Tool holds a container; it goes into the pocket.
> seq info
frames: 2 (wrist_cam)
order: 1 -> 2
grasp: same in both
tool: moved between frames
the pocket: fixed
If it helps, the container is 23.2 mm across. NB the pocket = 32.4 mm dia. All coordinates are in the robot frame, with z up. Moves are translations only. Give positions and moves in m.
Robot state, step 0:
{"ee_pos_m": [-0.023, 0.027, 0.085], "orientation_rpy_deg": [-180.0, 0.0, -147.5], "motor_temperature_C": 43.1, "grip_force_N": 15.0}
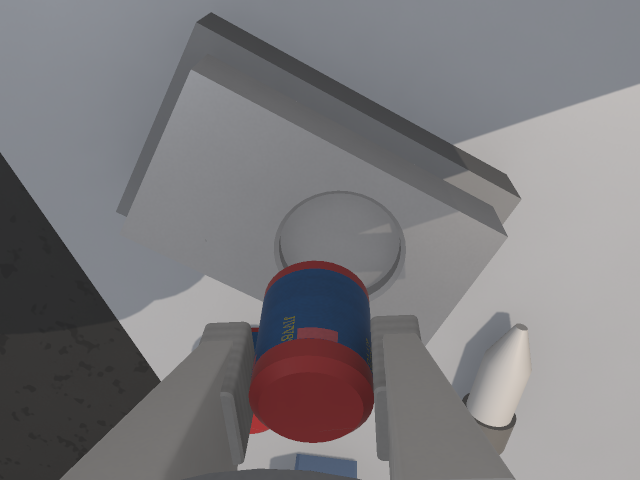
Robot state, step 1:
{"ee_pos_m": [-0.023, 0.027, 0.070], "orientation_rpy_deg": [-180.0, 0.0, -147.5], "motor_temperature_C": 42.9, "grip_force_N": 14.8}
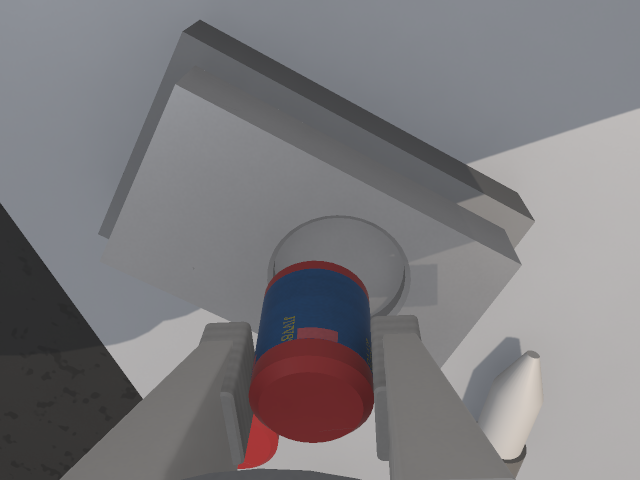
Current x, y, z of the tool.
[-0.023, 0.027, 0.070]

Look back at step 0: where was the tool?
[-0.023, 0.027, 0.085]

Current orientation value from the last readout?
[-180.0, 0.0, -147.5]
